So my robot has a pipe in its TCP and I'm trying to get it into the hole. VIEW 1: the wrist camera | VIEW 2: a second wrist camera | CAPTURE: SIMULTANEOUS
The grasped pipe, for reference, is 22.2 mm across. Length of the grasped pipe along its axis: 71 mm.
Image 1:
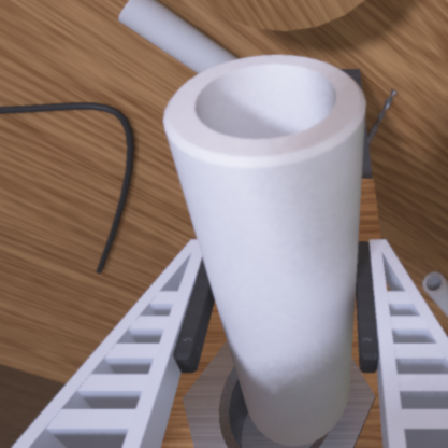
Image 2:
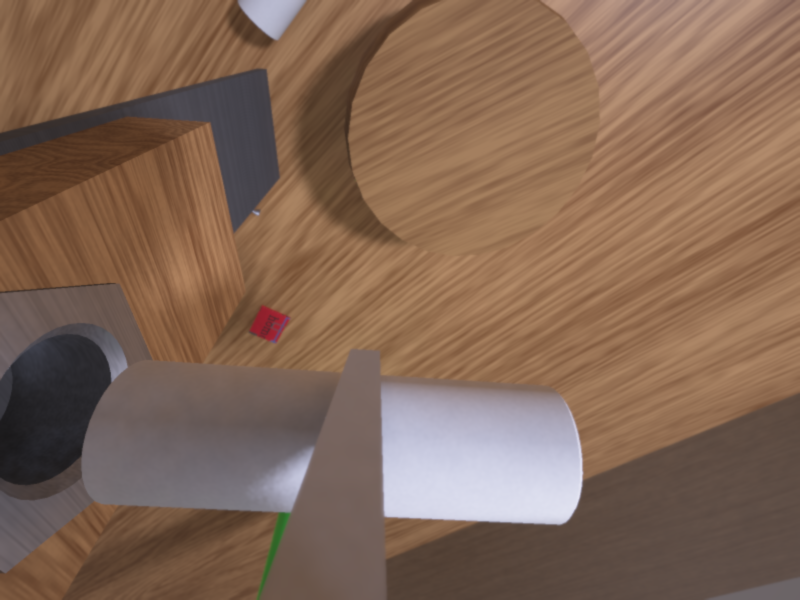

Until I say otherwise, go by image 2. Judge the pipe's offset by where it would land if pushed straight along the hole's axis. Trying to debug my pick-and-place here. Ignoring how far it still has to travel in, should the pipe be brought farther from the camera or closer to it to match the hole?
Closer
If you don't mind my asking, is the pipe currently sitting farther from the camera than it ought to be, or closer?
farther
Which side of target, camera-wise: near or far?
Far.
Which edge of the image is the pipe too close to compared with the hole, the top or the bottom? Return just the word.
bottom
